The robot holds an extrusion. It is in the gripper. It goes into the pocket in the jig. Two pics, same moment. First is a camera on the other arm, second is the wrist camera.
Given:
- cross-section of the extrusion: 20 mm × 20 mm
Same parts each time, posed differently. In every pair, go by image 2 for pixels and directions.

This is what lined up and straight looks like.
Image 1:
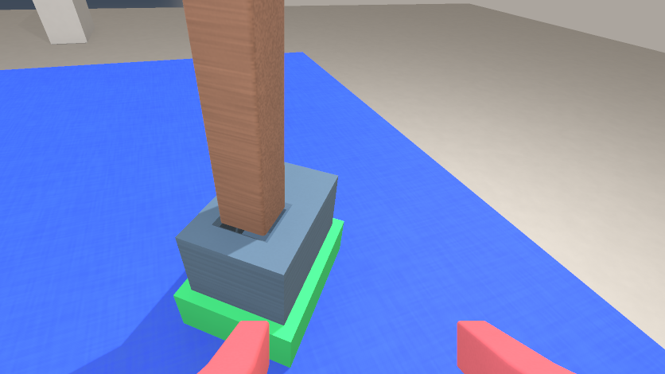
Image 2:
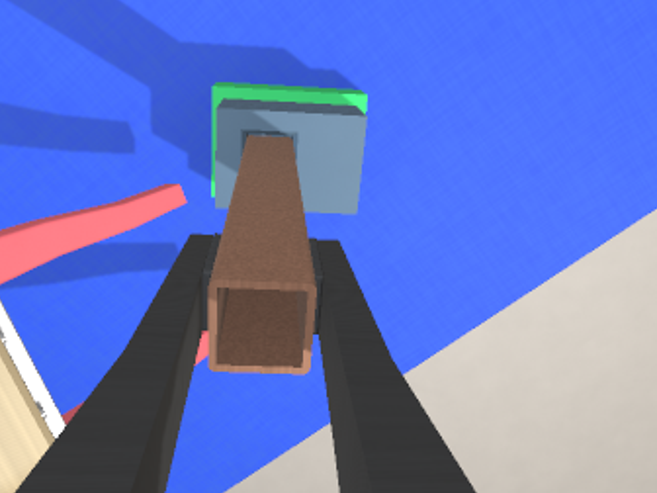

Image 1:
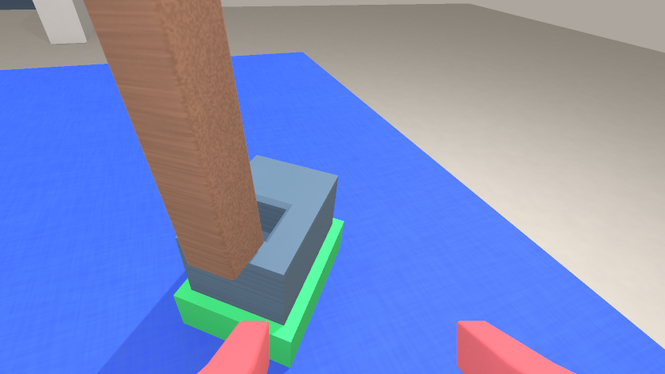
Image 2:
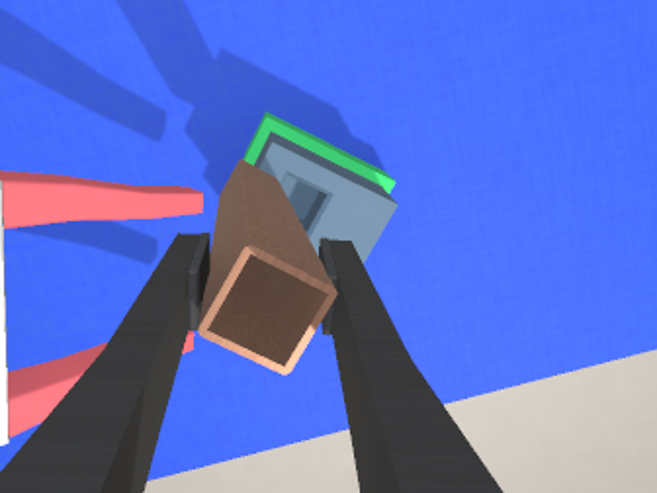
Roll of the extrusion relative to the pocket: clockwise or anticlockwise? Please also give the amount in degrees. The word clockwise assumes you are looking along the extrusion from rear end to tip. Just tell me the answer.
3.2° clockwise

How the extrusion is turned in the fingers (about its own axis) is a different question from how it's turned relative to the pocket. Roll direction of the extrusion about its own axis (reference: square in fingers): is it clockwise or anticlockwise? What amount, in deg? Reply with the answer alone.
26.7° clockwise

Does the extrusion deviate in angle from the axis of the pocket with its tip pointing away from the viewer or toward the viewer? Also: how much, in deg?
4.7° away

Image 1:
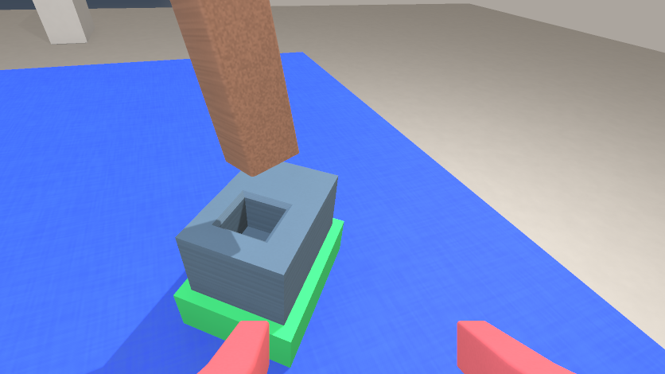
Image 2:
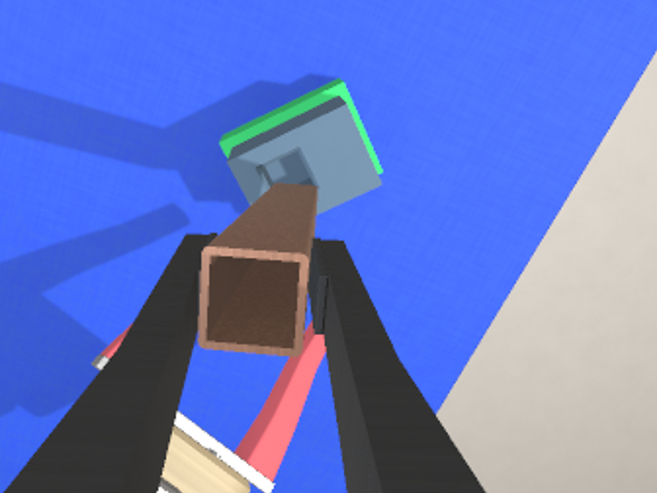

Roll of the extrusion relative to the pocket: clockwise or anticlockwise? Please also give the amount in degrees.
29.3° clockwise

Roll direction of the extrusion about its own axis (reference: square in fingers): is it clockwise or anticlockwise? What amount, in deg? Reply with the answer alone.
0.8° clockwise

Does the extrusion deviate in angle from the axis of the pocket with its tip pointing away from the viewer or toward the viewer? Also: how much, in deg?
11.9° away

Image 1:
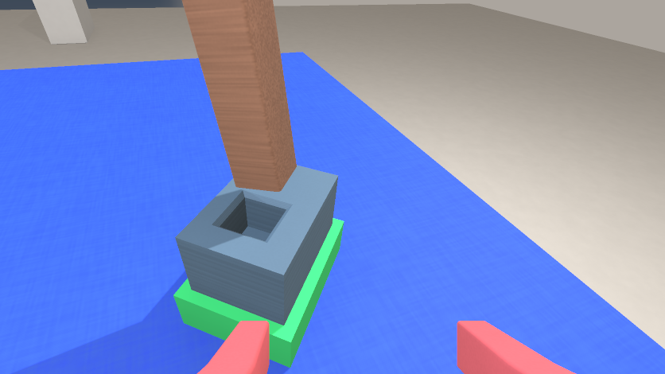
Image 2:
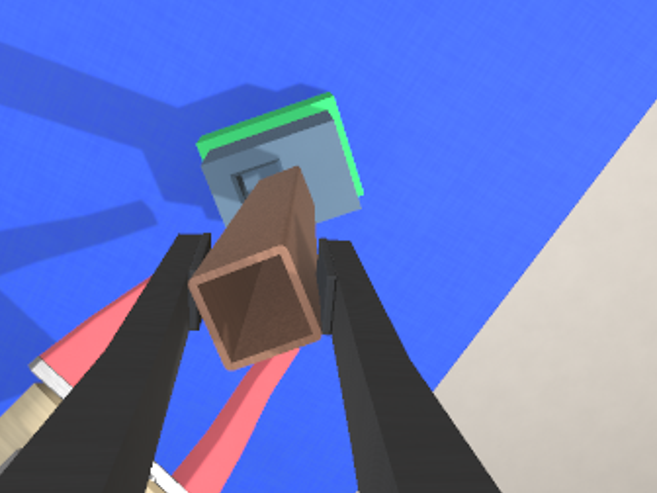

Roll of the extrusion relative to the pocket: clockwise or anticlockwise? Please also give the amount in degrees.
2.8° anticlockwise

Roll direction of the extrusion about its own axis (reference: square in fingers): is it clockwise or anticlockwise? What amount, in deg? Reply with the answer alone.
24.6° anticlockwise

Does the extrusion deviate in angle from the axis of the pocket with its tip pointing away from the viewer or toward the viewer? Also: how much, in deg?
7.9° away

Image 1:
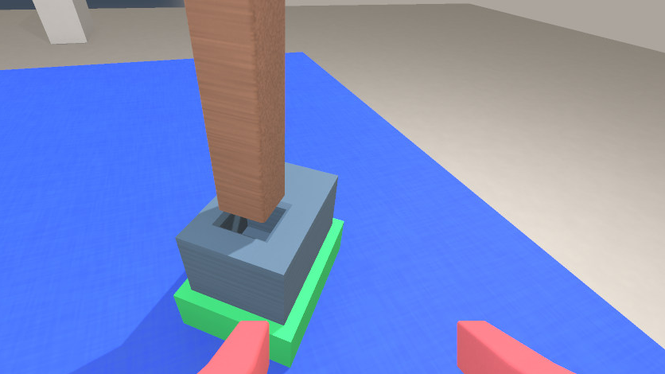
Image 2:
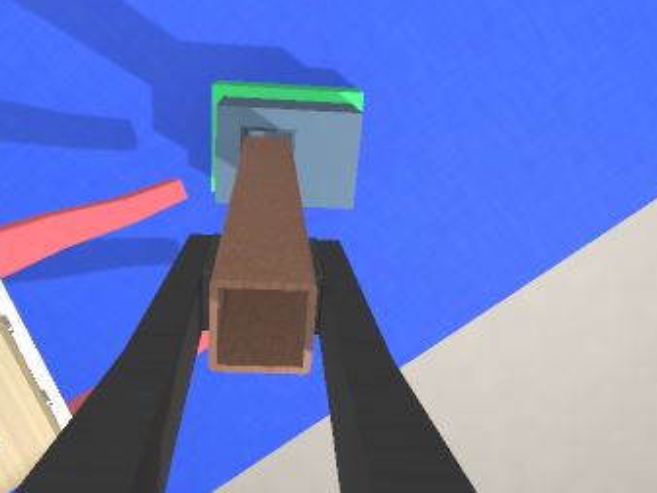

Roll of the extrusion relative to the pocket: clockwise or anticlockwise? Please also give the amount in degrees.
0.0°

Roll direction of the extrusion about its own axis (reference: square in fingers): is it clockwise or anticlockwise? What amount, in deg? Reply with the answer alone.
0.0°

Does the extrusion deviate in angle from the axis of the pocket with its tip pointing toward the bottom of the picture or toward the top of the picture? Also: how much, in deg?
0.0°
